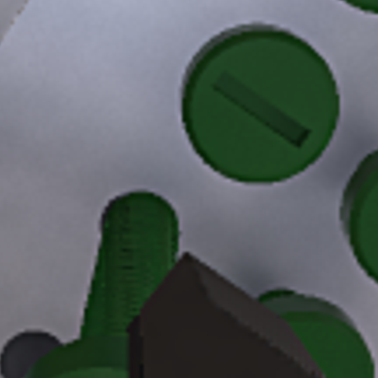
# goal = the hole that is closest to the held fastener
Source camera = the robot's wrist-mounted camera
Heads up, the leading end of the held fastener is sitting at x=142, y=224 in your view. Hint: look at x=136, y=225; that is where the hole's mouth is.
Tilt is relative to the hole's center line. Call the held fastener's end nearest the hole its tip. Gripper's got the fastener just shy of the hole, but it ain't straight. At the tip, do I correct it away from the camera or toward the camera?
Away

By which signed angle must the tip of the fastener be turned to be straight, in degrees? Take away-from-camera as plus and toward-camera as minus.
+7°

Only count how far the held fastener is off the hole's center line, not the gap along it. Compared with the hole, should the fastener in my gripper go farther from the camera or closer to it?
It should go farther from the camera.

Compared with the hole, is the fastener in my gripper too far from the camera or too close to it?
It's too close to the camera.

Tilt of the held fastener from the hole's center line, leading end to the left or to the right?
Right

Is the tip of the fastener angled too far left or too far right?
Too far right

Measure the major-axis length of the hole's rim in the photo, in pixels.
73

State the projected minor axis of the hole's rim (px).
69

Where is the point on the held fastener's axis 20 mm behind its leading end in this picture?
x=133, y=280

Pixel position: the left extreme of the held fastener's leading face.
x=106, y=225

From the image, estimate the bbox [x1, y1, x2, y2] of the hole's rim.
[99, 190, 172, 260]

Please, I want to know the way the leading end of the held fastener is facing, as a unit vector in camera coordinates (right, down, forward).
[0.06, -0.35, 0.93]

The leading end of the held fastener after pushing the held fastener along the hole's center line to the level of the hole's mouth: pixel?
x=141, y=204

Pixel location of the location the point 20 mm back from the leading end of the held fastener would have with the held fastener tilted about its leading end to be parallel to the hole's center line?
x=145, y=265
